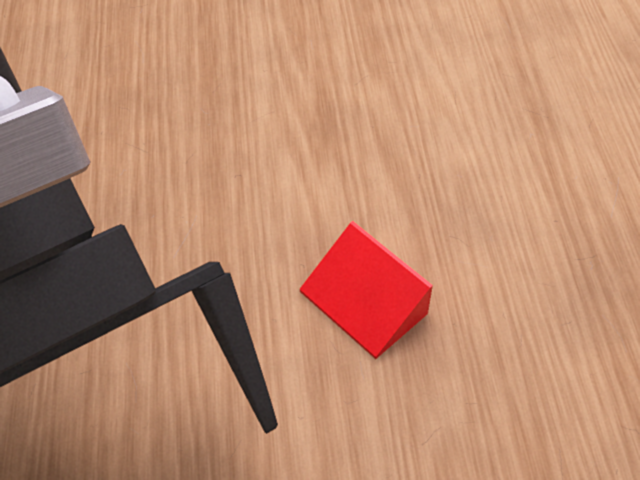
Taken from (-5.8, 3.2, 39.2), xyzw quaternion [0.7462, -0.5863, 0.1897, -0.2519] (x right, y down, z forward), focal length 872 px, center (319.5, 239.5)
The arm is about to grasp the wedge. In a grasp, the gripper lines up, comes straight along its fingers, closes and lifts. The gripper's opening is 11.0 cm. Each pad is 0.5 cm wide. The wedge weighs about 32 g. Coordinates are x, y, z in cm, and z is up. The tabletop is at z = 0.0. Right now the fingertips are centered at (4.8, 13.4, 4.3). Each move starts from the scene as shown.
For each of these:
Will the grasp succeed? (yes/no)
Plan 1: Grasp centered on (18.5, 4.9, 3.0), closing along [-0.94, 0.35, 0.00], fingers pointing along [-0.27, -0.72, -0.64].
no
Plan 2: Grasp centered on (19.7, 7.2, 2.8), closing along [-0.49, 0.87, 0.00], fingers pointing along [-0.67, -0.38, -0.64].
no
